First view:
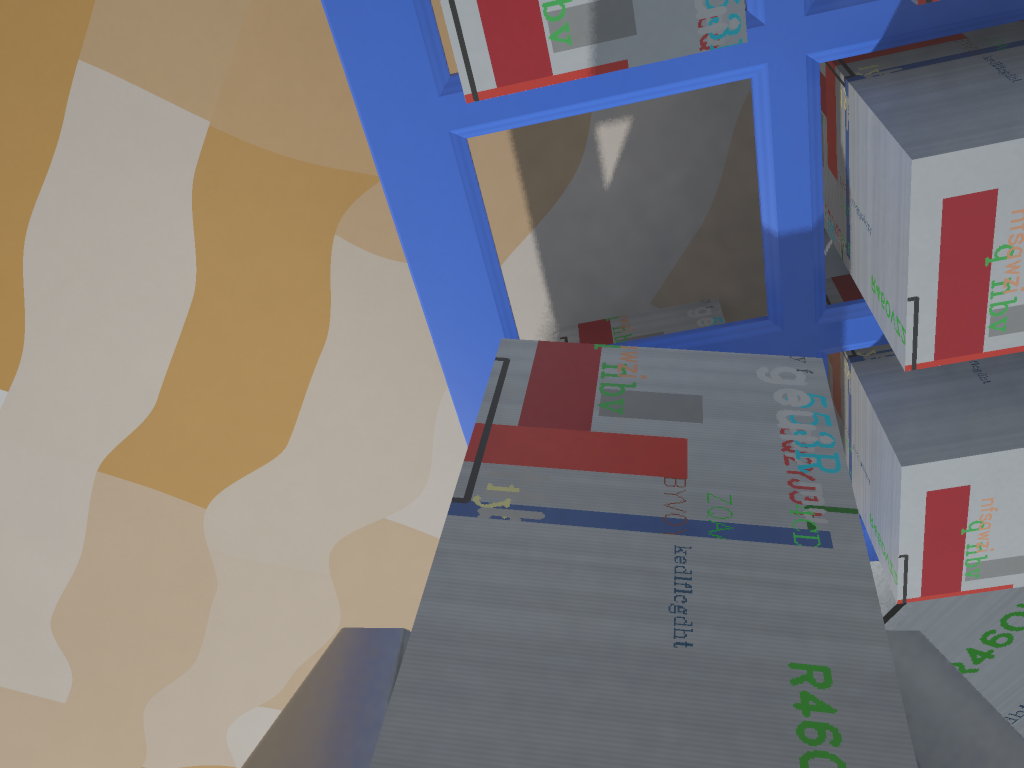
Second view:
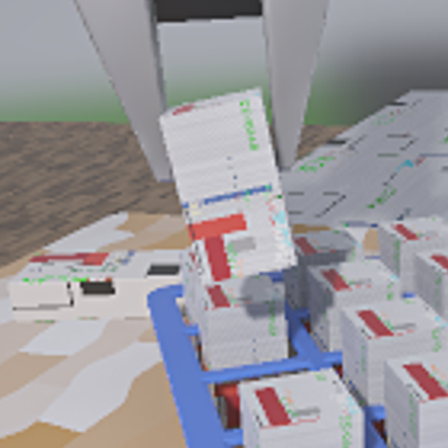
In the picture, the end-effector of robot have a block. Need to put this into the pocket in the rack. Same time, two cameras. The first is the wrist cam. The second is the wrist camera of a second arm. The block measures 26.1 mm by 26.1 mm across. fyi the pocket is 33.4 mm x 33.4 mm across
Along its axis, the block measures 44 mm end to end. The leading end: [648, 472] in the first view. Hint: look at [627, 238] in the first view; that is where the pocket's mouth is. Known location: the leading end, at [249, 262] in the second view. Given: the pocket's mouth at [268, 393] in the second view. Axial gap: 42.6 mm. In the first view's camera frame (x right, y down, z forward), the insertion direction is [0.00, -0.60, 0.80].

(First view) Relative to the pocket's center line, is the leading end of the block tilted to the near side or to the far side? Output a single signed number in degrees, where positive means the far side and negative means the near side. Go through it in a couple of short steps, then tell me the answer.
If it were straight, the block would be seen about 43° from end-on
It's seen about 38° from end-on
Its back end leans 43 - 38 = 5° to the near side, so its leading end points to the far side
So: 5

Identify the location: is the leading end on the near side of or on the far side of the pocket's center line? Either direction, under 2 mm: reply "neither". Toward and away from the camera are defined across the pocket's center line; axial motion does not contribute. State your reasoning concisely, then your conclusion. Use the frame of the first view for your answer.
The first view: leading end at [648, 472], pocket at [627, 238]
The second view: leading end at [249, 262], pocket at [268, 393]
Let g be the gap along the axis, d the offset away from the first view's camera, and s the offset to the right in the first view
s ≈ -2.4 mm
In the first view it looks 20.8 mm out along the axis: 0.48 g + 0.87 d + 0.02 s = 20.8
In the second view it looks 37.6 mm out along the axis: 0.89 g - 0.45 d + 0.09 s = 37.6
Solving: g = 42.7 mm, d = 0.4 mm
So: neither

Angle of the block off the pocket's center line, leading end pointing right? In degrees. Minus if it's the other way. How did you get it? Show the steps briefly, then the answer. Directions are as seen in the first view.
Leading end at [648, 472]
20 mm back along its center line: [640, 644]
If it were straight, that would be at [679, 657]
The difference has a component of 35.9 px left
At about 13.83 px/mm, that's 35.9 / 13.83 = 2.6 mm
Its back end leans asin(2.6 / 20) = 7° that way, so its leading end points right
So: 7

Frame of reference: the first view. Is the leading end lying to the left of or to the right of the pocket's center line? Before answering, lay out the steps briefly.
Leading end at [648, 472], pocket at [627, 238]
Gap along the axis ≈ 42.6 mm
Pushed straight in, it lands at [609, 243]
Its miss has a component of 19.0 px left
Scale that way ≈ 8.05 px/mm
Offset = 19.0 / 8.05 = 2.4 mm
So: Left

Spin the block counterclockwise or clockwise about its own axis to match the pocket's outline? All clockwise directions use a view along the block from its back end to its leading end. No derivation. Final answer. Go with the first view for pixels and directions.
Counterclockwise

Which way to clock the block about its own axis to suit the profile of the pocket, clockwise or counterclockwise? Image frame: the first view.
Counterclockwise
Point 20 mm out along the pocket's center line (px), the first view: [645, 326]
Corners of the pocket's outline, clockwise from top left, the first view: [465, 141], [753, 80], [770, 323], [525, 367]
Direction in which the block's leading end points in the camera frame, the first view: [0.15, -0.55, 0.82]
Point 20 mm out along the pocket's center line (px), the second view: [263, 333]
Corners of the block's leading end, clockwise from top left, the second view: [207, 259], [292, 241], [296, 264], [202, 285]
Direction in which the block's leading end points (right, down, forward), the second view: [0.21, 0.90, 0.39]
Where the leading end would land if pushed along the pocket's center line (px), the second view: [260, 395]
